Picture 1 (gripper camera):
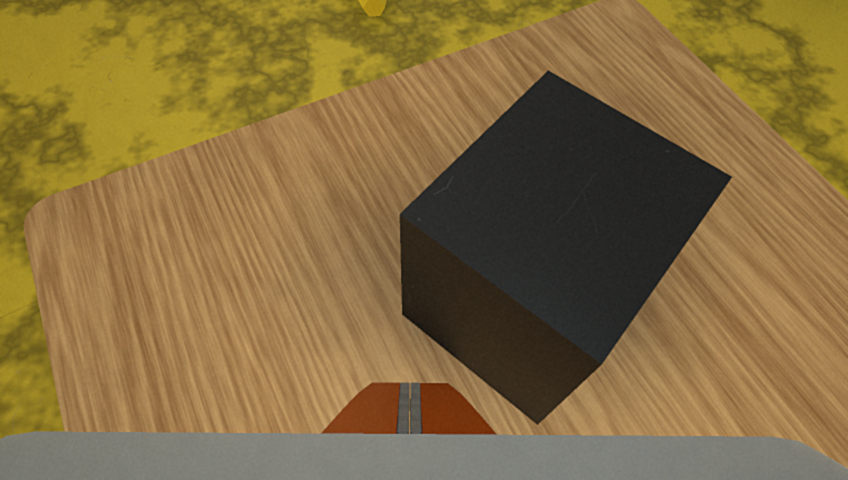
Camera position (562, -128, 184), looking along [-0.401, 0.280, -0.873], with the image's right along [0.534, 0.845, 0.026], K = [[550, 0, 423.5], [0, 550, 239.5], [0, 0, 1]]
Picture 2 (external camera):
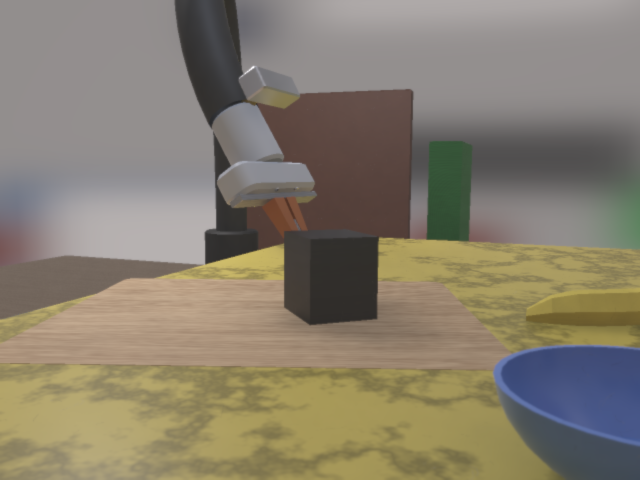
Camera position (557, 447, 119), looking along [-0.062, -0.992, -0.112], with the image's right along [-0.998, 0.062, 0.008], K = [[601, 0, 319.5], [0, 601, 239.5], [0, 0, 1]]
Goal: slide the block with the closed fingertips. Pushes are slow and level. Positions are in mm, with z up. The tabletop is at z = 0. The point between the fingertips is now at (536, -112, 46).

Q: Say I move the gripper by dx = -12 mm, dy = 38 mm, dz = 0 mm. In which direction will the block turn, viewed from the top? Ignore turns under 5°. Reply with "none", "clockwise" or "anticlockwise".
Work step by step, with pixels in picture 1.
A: The push goes from (409, 404) to (503, 291).
In picture 1, it goes mostly up.
The center of mass is at (542, 255). Projected to the push's height, it's at (551, 236).
The push's line passes through the center of mass.
Pushing up, through the center of mass, slides it with almost no turn.
Answer: none

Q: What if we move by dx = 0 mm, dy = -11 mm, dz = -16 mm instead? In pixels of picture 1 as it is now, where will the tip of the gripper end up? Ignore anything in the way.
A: (372, 440)

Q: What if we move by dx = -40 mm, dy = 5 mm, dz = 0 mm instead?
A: (349, 268)

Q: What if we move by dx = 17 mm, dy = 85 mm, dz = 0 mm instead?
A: (704, 293)
